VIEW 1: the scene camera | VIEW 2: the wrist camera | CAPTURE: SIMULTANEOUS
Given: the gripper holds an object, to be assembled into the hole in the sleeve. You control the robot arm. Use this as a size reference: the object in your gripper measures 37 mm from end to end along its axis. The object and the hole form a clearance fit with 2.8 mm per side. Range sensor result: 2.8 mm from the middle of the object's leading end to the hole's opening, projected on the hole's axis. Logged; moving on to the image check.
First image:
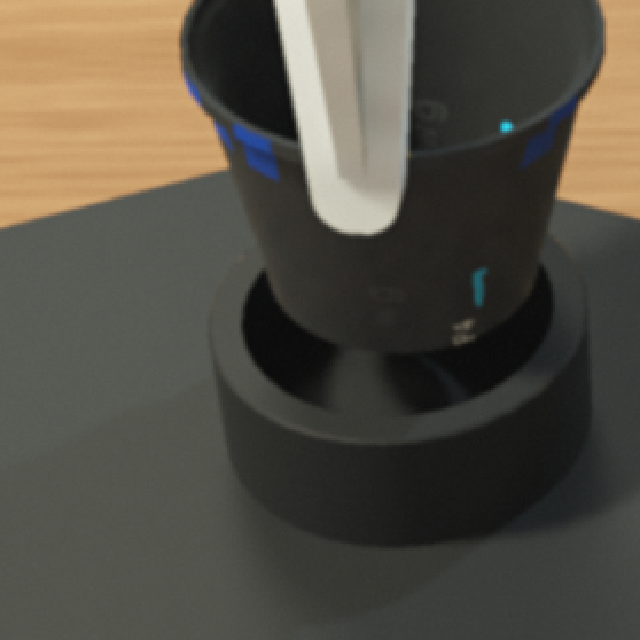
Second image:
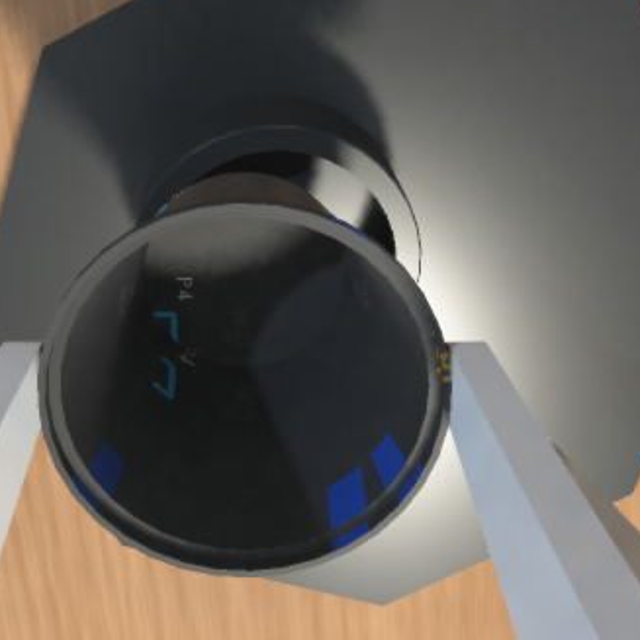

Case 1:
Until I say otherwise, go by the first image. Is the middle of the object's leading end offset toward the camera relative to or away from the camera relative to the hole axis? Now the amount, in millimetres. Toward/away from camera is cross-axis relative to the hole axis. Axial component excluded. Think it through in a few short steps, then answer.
The first image: leading end at (404, 264), hole at (397, 308)
The second image: leading end at (244, 272), hole at (276, 264)
Let g be the gap along the axis, d the offset away from the first image's camera, and s the offset to the right in the first image
s ≈ 1.4 mm
In the first image it looks 5.6 mm out along the axis: 0.75 g + 0.66 d = 5.6
In the second image it looks -5.4 mm across the axis (right is positive): -0.99 d - 0.12 s = -5.4
Solving: g = 2.8 mm, d = 5.3 mm
So: away, 5.3 mm

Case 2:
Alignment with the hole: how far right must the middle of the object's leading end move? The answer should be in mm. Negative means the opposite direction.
-1.4

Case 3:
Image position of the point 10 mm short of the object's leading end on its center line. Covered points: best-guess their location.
(401, 203)

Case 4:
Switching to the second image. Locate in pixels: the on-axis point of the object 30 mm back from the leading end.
(244, 369)

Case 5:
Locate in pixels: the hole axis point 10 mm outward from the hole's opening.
(280, 293)

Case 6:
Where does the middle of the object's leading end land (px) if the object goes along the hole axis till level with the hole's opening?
(243, 265)

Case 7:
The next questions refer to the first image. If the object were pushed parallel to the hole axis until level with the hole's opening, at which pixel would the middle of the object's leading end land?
(405, 280)

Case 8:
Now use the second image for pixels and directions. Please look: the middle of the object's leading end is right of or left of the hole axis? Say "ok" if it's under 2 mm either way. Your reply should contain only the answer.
left
